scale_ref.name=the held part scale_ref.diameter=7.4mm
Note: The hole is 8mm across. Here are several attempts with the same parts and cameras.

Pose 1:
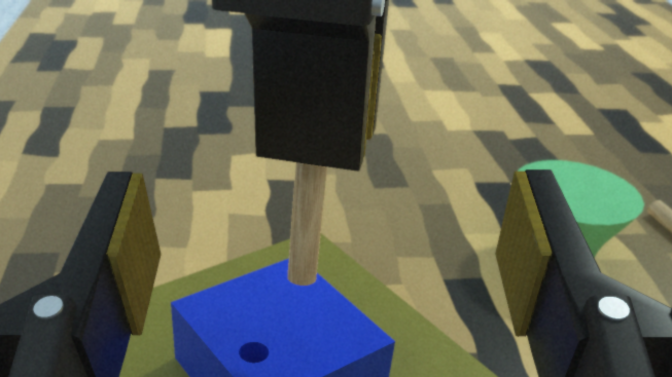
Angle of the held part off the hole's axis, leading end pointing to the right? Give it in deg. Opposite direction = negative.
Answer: -1
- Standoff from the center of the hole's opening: 0.0211 m

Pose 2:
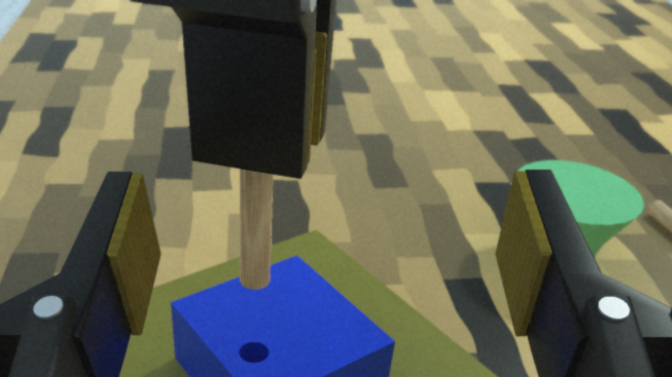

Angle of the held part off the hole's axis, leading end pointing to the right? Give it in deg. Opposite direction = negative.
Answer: 0
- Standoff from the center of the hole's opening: 0.0244 m
